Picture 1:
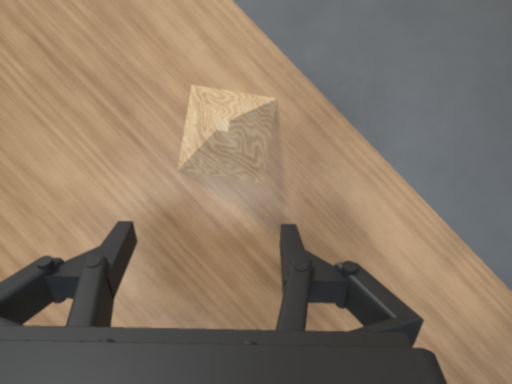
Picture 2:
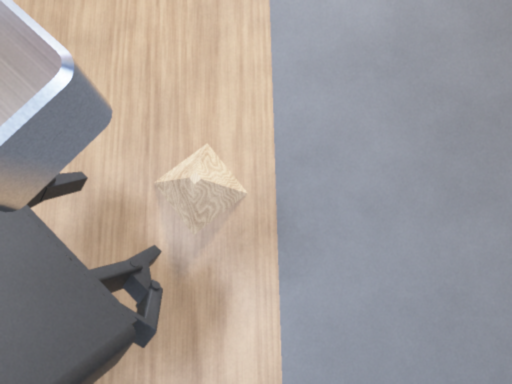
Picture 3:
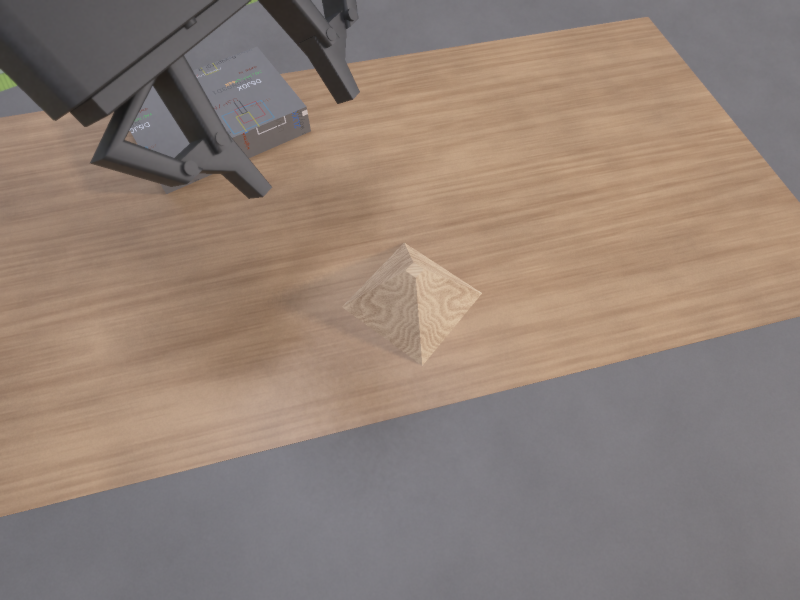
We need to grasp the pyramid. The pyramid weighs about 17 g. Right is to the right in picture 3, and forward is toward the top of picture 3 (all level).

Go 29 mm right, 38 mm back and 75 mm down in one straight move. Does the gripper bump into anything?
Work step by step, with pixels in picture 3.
Path of the gripper's tip: [307, 142] to [383, 315]
Height above the table: 82 mm to 6 mm
After 77 mm, a finger hits the pyramid at [410, 255].
Answer: Yes
